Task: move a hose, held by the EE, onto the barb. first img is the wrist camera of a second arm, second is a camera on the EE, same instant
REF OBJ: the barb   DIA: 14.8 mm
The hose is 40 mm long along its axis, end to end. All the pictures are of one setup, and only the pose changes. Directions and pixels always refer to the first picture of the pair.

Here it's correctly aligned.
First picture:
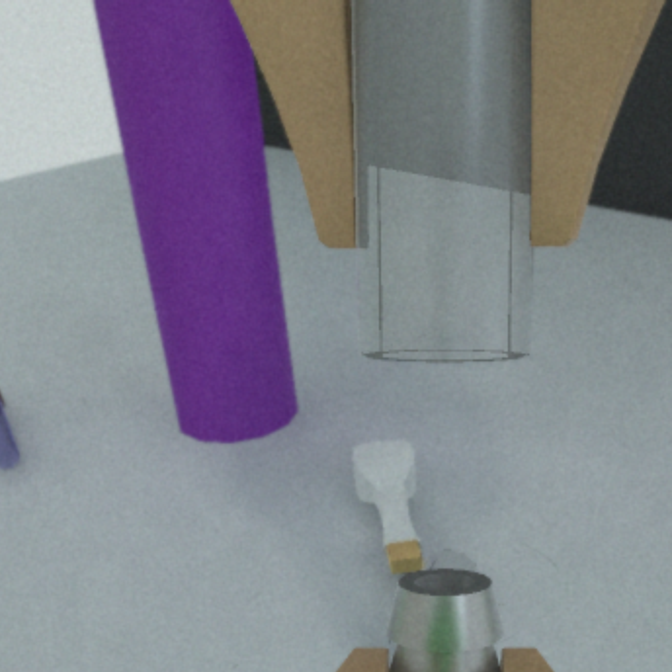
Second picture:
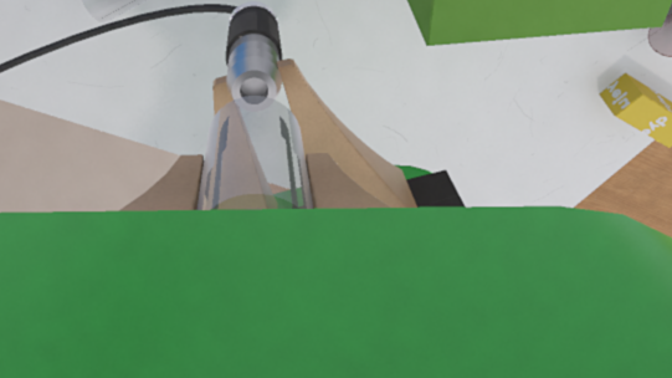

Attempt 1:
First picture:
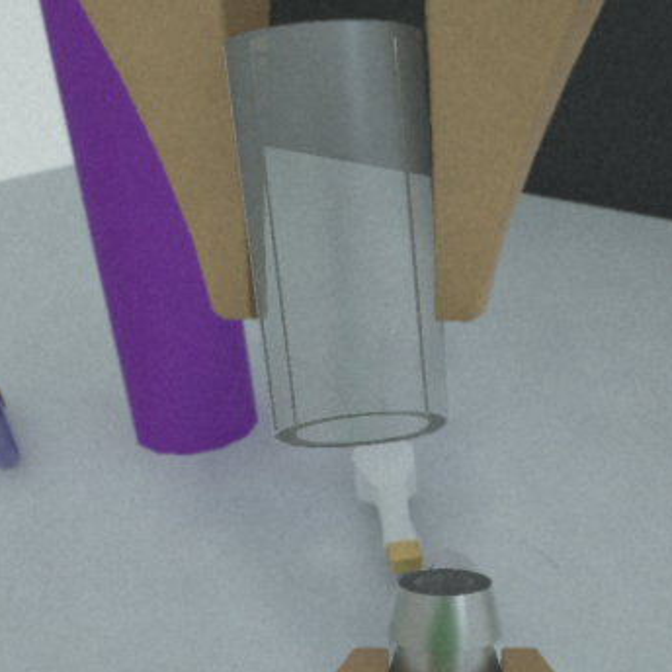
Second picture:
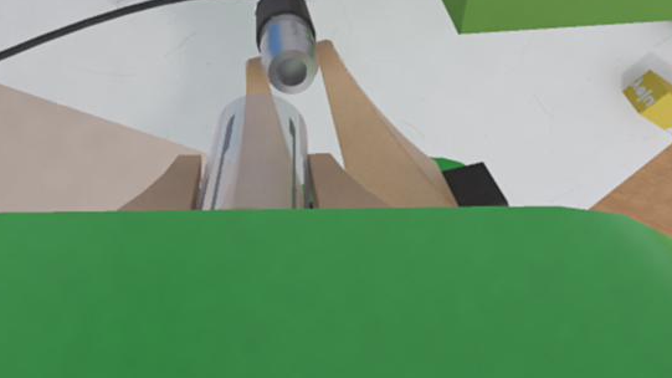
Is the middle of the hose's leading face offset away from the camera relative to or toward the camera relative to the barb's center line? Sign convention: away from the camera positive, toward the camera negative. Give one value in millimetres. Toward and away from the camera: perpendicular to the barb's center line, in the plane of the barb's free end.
-4.6
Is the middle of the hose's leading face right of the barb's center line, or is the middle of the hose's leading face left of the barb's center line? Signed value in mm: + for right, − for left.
-9.6
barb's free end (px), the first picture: (445, 581)
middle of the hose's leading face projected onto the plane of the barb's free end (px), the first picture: (366, 593)
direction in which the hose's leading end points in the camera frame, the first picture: [0.08, 0.95, 0.29]
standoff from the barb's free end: 19.8 mm

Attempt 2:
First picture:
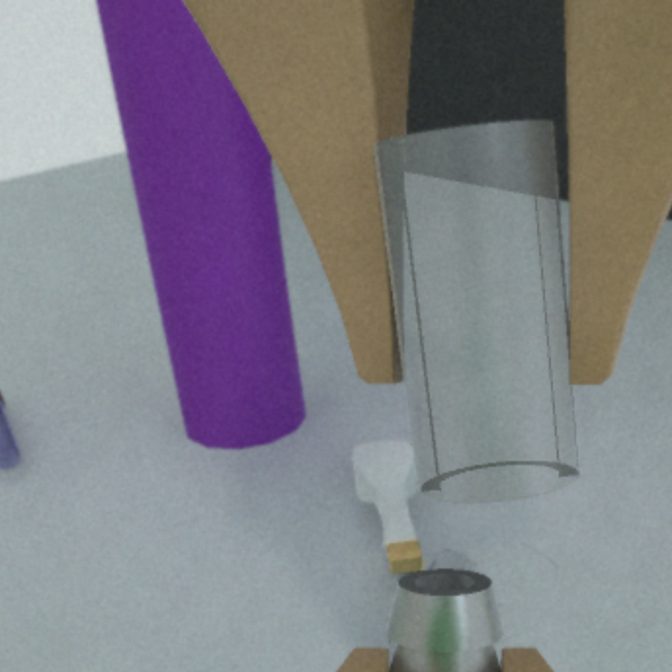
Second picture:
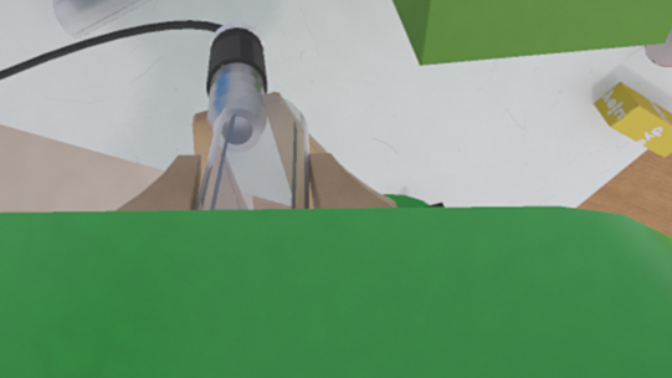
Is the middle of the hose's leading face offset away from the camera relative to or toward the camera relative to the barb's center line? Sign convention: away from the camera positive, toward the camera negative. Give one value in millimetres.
3.6
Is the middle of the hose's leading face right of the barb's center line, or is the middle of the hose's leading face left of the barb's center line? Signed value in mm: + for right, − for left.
6.6
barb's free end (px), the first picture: (445, 581)
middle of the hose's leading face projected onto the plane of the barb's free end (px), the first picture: (497, 573)
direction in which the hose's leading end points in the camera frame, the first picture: [0.12, 0.95, 0.29]
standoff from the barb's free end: 12.0 mm

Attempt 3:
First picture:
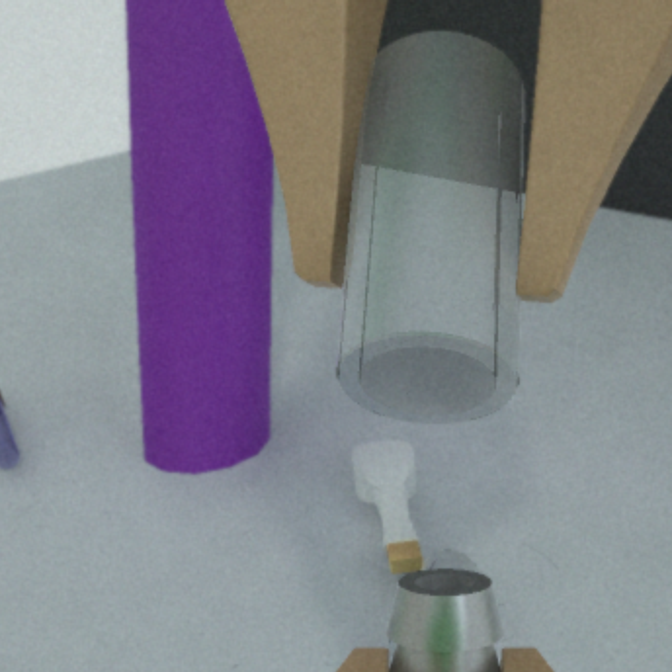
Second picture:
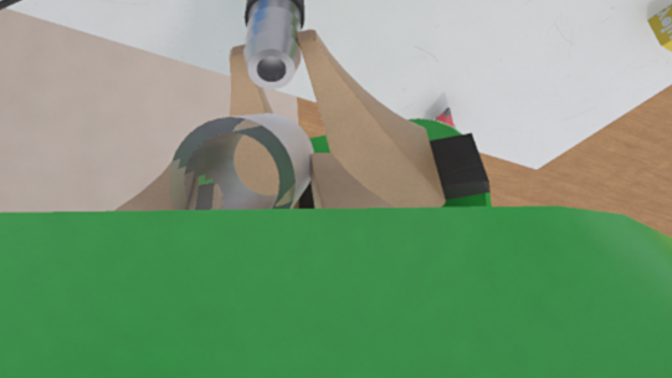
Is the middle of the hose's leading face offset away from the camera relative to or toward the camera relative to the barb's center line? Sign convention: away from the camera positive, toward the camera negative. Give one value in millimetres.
-7.4
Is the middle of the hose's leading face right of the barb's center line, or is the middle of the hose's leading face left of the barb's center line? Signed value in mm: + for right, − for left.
-2.0
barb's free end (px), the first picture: (445, 581)
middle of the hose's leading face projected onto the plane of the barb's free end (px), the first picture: (428, 600)
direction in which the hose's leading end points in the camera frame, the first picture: [-0.04, 0.93, -0.36]
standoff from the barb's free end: 25.1 mm

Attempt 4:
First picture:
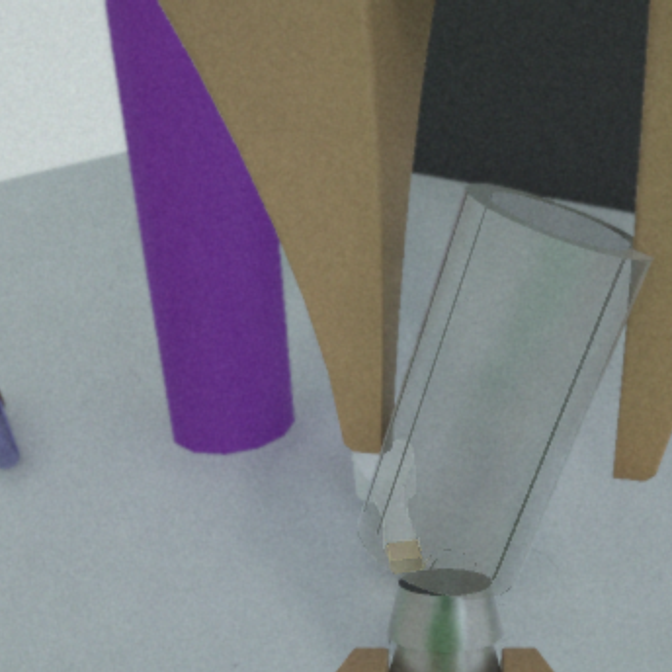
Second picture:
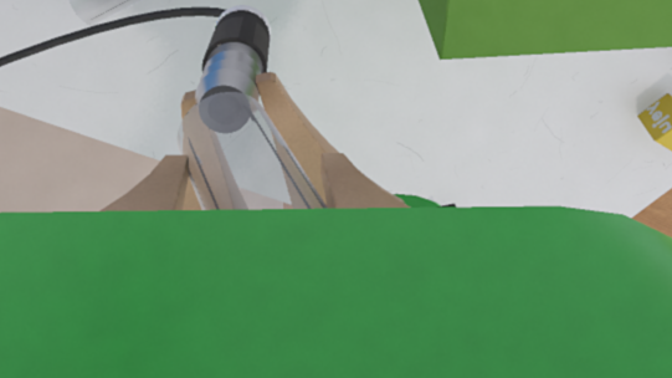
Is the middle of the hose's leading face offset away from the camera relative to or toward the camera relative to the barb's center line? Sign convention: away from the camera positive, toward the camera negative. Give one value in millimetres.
-3.0
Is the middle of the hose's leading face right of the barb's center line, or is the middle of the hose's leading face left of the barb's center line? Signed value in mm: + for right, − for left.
-0.8
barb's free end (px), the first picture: (445, 581)
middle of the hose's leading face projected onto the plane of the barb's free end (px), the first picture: (438, 589)
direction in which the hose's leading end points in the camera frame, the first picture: [-0.31, 0.83, 0.46]
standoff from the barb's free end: 5.0 mm
